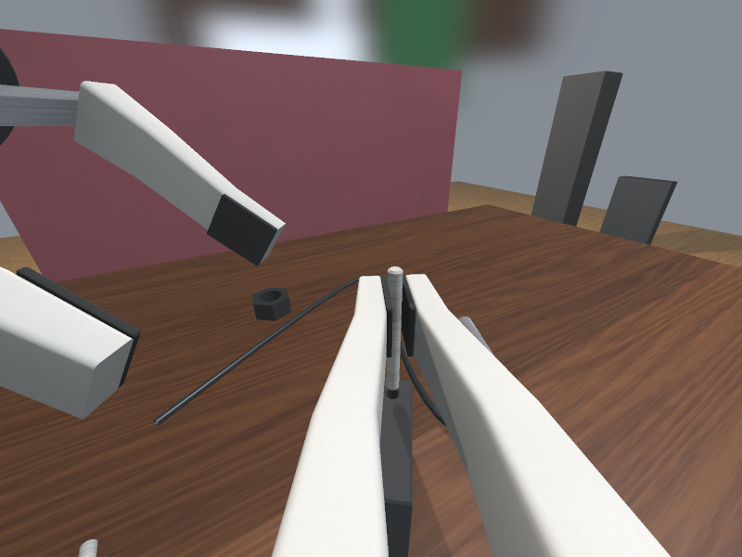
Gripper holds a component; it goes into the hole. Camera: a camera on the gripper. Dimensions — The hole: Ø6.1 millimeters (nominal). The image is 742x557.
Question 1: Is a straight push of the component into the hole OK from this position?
Yes. It's lined up and straight, so guide it straight in.
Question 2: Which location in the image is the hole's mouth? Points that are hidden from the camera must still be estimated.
(392, 393)
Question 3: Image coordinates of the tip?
(392, 386)
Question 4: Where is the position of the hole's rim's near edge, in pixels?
(392, 398)
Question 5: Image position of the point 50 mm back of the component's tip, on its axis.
(394, 293)
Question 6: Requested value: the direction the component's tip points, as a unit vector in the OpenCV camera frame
[0.02, 0.89, 0.45]
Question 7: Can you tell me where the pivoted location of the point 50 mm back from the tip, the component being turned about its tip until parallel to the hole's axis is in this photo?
(395, 293)
